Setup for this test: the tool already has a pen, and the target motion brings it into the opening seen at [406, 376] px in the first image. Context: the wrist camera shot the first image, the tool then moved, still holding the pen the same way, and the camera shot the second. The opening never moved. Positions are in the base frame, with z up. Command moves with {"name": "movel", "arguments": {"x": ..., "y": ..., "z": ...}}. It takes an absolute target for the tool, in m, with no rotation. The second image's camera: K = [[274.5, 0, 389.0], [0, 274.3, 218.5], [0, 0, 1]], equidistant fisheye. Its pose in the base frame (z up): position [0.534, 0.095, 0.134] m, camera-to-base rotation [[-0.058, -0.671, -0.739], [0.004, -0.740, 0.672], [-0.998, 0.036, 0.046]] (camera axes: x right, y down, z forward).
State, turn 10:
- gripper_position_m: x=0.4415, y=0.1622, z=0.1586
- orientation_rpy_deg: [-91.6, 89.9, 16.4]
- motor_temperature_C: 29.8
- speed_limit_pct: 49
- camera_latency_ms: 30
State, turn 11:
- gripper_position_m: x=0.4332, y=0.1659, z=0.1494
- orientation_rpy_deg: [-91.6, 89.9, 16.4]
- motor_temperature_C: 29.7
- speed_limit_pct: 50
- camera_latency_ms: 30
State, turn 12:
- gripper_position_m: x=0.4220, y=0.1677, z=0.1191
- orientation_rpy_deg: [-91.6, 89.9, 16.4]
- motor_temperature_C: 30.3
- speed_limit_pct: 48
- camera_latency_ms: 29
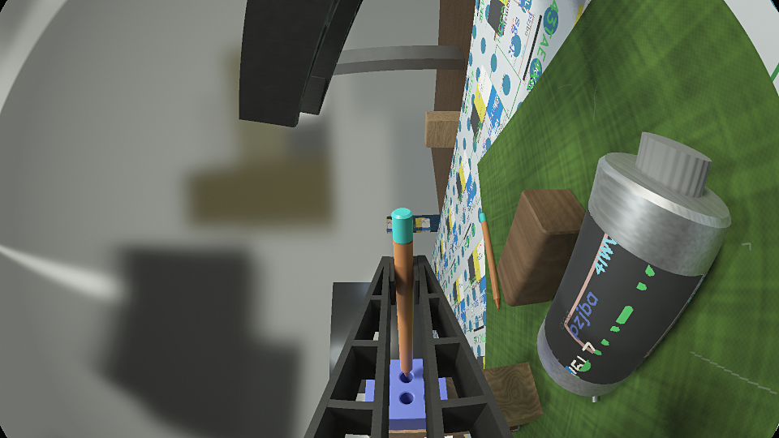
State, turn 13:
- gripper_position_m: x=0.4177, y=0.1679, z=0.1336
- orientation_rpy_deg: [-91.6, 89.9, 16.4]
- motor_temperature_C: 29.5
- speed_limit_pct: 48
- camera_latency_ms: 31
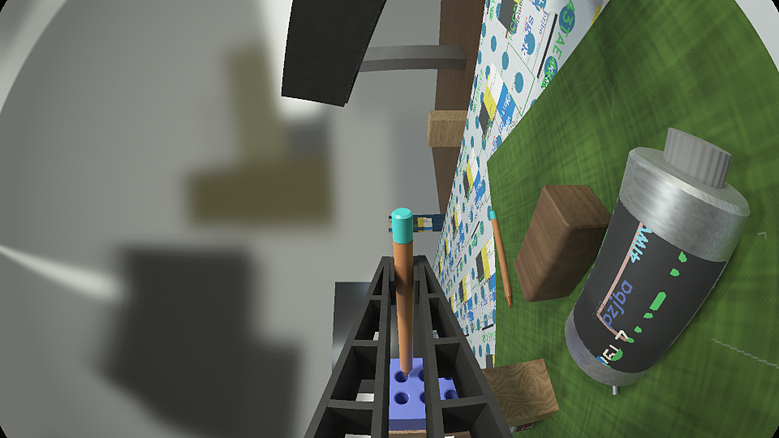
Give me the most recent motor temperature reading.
29.5 C

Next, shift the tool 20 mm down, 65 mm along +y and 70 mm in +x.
{"name": "movel", "arguments": {"x": 0.4877, "y": 0.2329, "z": 0.1136}}

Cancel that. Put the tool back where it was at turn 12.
{"name": "movel", "arguments": {"x": 0.4220, "y": 0.1677, "z": 0.1191}}
